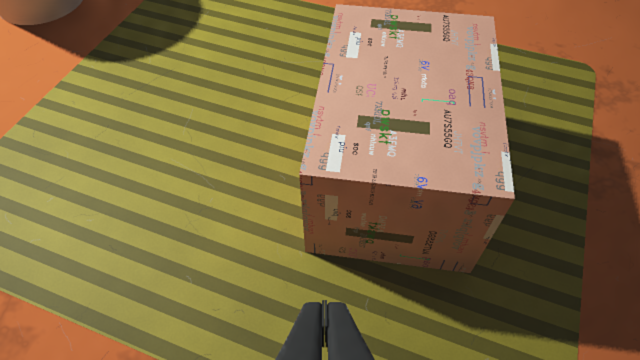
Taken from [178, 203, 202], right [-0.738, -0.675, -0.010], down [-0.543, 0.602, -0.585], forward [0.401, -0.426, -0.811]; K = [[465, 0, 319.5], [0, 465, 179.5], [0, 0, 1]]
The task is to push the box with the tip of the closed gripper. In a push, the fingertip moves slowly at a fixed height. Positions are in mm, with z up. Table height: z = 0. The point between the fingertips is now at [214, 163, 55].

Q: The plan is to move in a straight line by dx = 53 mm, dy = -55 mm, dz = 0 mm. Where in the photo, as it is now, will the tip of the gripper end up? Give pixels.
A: [319, 133]

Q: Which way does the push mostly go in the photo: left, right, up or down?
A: up

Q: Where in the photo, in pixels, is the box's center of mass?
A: [400, 133]

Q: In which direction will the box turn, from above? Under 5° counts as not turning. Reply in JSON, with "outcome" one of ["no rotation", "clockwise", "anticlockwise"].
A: {"outcome": "clockwise"}

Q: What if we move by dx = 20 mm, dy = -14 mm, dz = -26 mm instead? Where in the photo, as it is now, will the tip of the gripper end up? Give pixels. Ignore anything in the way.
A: [311, 274]

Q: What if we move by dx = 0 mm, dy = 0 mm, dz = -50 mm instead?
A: [324, 353]
